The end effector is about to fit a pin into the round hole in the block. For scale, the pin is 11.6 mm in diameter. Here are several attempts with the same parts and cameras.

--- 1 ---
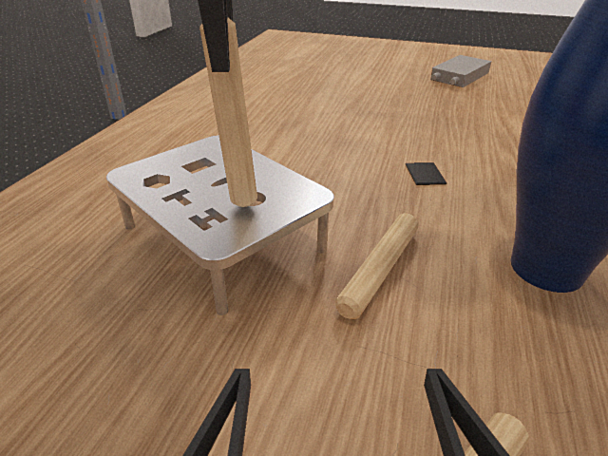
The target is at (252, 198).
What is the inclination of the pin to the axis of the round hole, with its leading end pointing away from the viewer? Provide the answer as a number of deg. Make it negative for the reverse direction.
2
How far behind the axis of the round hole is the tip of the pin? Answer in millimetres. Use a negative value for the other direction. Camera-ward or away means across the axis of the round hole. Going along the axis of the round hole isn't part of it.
-6
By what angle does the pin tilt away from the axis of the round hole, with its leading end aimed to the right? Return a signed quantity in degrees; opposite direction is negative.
3
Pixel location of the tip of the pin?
(244, 201)

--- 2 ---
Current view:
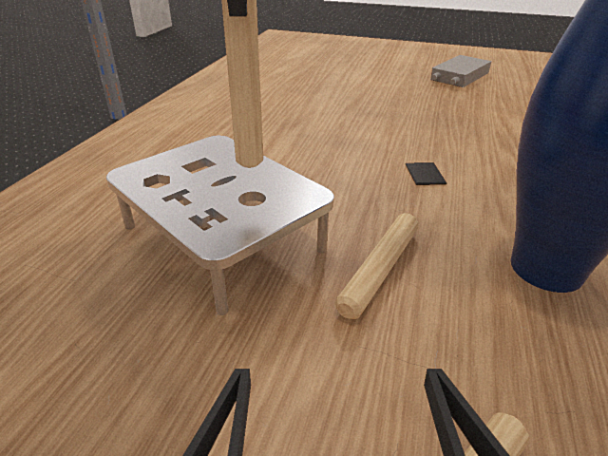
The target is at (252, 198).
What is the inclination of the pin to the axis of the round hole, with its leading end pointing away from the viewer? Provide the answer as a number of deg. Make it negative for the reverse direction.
0
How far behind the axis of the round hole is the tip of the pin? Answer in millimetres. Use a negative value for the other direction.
0
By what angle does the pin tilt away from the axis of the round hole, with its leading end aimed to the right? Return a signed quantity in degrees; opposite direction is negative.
0
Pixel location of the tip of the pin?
(249, 163)

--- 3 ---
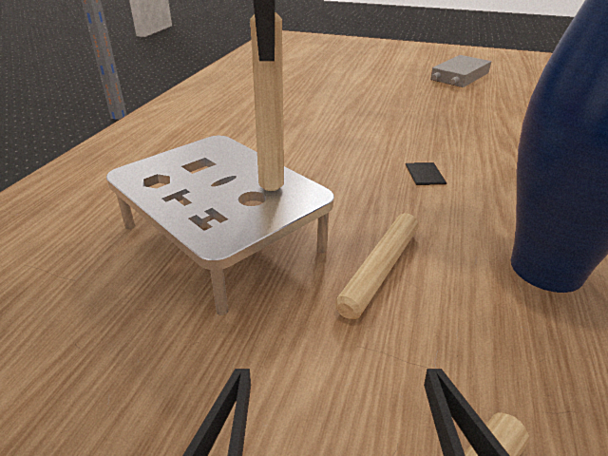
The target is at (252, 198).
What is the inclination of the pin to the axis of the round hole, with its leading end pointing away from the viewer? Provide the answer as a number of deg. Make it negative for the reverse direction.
0
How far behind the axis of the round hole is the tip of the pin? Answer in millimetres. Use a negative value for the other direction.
9
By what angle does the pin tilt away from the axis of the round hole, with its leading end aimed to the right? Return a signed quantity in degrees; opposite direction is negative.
0
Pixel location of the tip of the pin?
(271, 186)

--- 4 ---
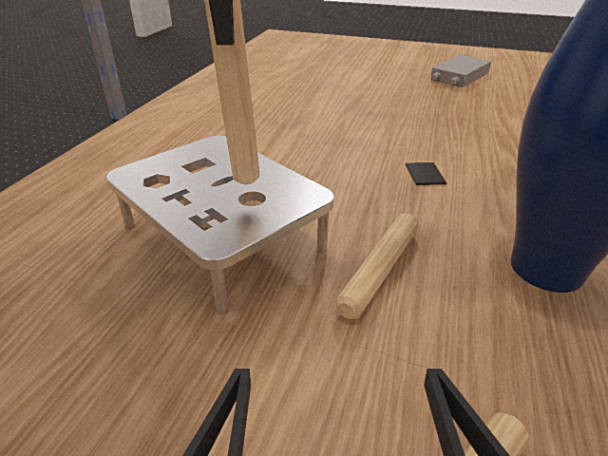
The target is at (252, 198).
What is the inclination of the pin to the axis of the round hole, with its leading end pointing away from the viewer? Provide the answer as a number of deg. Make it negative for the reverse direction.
3
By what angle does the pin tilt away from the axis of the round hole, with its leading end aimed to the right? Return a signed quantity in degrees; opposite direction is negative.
3
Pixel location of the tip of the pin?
(246, 179)

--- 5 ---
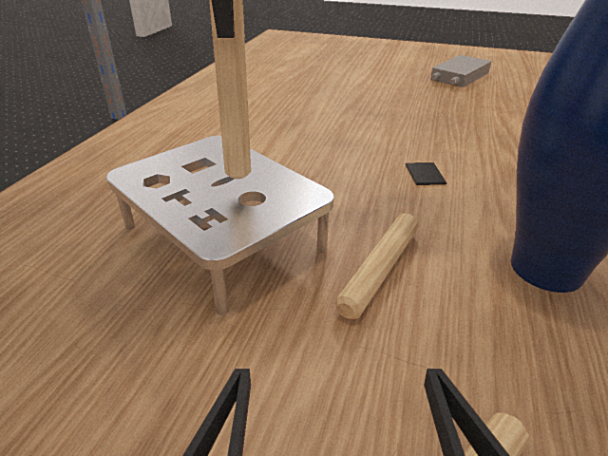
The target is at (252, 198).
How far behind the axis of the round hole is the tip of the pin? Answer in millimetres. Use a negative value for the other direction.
8
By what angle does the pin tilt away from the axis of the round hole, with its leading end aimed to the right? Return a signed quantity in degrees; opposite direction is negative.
-1
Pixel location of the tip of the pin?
(238, 174)

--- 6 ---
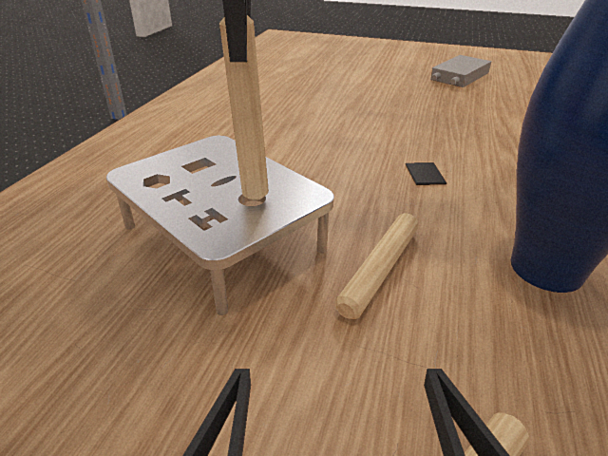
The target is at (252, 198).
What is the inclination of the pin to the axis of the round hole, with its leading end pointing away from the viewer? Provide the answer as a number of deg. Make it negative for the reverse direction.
1
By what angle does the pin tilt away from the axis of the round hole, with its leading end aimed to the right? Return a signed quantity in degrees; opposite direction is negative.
2
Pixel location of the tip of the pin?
(255, 195)

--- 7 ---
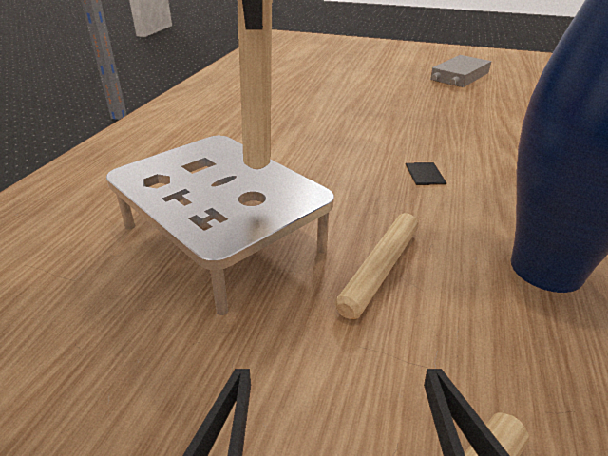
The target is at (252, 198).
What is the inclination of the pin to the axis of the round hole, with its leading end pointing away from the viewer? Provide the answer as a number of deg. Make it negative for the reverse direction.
5
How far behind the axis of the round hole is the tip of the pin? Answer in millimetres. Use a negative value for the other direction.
5
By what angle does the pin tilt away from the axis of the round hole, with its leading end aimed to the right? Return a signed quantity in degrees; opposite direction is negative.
-2
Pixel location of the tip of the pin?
(256, 164)

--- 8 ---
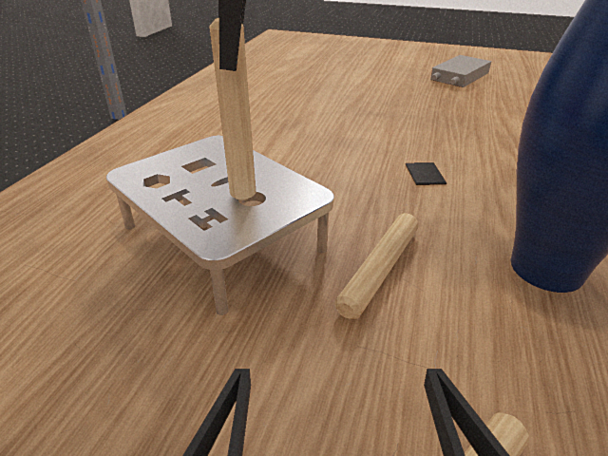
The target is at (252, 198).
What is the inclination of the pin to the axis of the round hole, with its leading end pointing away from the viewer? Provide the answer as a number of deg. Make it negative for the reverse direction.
2
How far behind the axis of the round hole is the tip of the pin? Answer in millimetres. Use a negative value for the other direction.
3
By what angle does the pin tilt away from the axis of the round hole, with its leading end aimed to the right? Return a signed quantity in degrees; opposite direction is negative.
1
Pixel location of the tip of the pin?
(243, 195)
